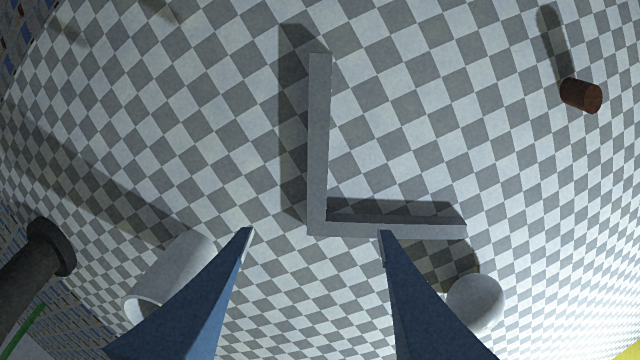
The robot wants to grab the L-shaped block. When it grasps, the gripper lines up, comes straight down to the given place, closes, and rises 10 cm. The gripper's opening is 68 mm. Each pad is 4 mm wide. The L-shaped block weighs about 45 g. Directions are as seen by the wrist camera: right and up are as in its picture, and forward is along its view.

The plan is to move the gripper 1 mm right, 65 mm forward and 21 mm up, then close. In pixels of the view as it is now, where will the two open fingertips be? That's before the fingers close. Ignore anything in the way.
(272, 188) and (362, 189)

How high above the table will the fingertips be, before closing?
8 mm

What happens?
It's held firmly, and lifts cleanly.
